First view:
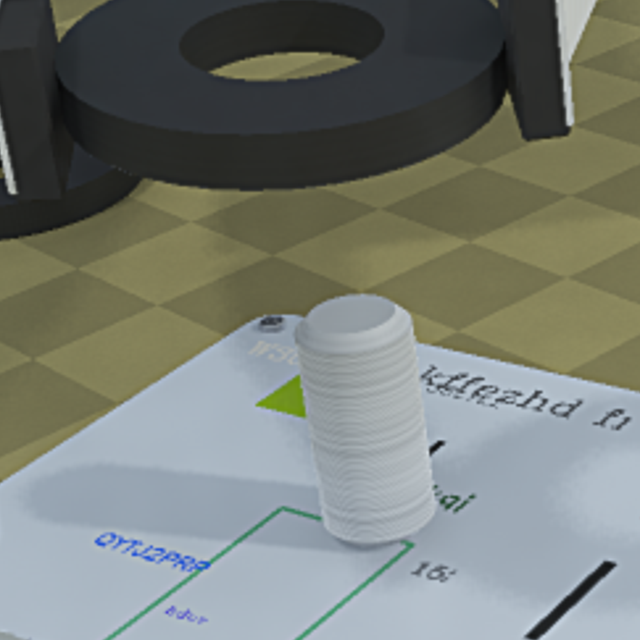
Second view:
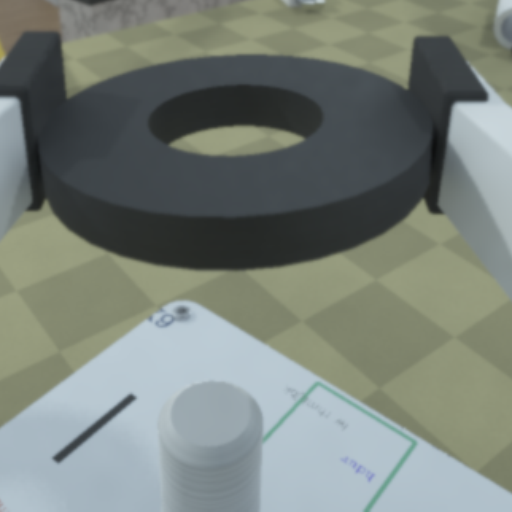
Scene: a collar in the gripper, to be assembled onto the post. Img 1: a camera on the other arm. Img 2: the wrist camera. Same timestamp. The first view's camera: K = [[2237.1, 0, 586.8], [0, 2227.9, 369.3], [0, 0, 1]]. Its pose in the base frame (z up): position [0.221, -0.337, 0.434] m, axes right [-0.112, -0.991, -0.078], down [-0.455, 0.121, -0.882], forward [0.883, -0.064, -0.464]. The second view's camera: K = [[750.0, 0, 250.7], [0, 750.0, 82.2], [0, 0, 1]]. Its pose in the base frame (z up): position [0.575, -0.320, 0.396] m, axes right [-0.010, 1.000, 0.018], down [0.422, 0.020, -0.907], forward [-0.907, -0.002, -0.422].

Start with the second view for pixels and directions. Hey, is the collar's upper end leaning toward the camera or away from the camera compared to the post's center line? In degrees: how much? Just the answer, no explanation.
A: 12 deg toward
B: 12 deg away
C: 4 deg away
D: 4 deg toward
C
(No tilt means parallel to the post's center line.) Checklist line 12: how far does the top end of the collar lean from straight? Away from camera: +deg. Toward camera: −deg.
4°
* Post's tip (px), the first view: [351, 313]
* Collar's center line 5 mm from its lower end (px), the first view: [283, 54]
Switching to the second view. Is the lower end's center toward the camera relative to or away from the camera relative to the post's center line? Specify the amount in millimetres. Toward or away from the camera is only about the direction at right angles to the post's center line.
Away, 11.8 mm
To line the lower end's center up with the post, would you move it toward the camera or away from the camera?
Toward
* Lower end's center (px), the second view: [237, 161]
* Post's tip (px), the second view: [210, 412]
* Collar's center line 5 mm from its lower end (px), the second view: [236, 130]
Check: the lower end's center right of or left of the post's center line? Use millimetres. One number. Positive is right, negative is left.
+3.9
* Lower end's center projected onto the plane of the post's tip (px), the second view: [235, 353]
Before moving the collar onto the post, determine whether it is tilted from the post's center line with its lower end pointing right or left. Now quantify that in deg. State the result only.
Right, 3 deg
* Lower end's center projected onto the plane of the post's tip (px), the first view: [326, 356]
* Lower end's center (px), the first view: [287, 92]
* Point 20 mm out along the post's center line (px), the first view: [331, 177]
